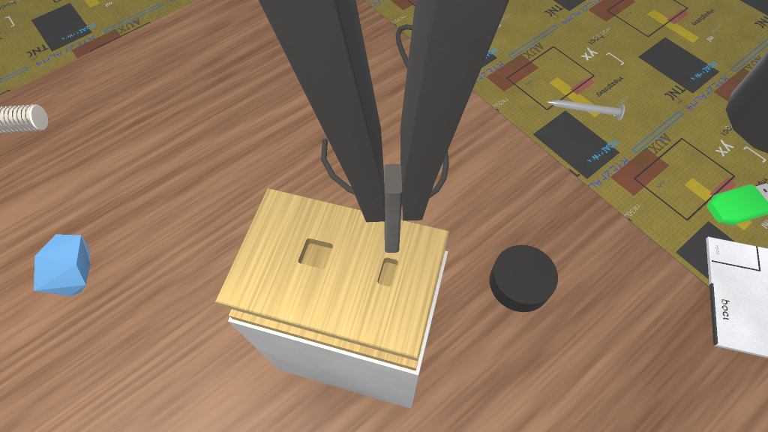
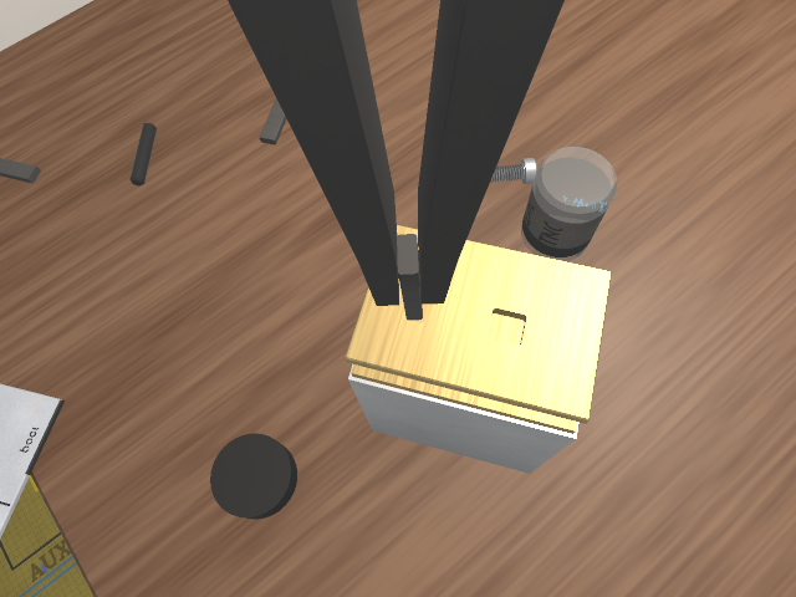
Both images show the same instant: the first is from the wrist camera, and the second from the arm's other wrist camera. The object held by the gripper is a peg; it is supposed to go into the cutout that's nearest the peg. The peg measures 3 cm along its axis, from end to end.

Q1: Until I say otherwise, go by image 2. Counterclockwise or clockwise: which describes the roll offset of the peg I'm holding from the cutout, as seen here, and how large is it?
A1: Counterclockwise, 17°.
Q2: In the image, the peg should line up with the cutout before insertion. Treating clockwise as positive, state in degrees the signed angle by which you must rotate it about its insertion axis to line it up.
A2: +17°
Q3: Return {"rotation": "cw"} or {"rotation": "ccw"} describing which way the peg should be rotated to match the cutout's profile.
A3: {"rotation": "cw"}
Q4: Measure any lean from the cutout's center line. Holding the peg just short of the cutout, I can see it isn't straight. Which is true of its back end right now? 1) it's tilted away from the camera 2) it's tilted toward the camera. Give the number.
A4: 2
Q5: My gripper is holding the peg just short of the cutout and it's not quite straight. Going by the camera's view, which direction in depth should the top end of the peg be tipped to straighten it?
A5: Away from the camera
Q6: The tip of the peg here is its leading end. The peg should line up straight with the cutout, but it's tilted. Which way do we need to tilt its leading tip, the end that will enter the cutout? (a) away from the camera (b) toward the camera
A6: b
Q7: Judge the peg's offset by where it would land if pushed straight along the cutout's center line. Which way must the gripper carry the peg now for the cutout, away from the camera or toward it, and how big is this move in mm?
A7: Away from the camera, 4.7 mm.
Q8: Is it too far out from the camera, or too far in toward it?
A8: Too far in toward the camera, 4.7 mm.
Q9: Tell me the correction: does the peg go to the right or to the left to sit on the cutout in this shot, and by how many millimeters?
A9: To the right, 1.5 millimeters
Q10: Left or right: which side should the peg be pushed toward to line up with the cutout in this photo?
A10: right
